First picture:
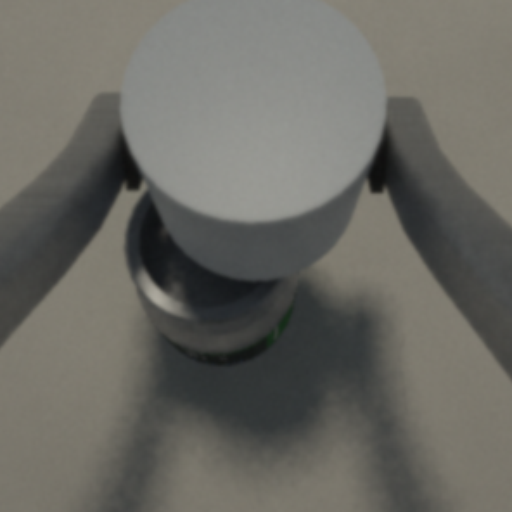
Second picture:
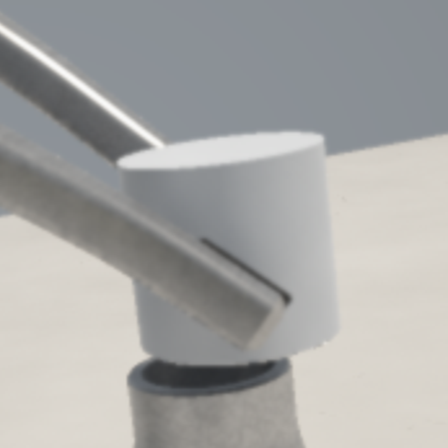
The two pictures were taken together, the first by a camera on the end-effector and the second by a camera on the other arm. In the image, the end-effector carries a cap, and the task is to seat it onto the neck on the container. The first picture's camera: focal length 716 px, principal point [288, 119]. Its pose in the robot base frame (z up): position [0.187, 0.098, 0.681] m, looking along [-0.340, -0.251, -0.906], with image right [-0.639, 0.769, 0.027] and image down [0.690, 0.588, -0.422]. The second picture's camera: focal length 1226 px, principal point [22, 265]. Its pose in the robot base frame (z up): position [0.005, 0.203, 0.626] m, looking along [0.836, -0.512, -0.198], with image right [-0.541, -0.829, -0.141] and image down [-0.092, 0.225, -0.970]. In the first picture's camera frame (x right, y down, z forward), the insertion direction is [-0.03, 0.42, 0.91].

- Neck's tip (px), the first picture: [209, 236]
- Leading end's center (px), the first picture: [257, 180]
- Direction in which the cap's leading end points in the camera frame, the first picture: [-0.03, 0.42, 0.91]
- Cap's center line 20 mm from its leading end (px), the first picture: [255, 131]
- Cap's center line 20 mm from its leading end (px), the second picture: [226, 219]
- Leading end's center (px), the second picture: [239, 335]
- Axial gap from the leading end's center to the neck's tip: 7.9 mm
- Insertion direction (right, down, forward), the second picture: [0.14, 0.97, 0.20]
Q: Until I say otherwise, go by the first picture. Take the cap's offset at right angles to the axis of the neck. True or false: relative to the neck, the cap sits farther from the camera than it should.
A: True
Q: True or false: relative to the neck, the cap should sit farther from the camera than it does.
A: False
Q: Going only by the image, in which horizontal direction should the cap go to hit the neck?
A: Leftward
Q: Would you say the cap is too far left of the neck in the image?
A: No
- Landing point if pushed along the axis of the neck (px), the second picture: [244, 379]
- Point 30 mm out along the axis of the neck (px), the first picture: [192, 175]
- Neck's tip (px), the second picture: [207, 366]
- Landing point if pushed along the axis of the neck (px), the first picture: [258, 195]
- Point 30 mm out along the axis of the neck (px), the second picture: [188, 201]
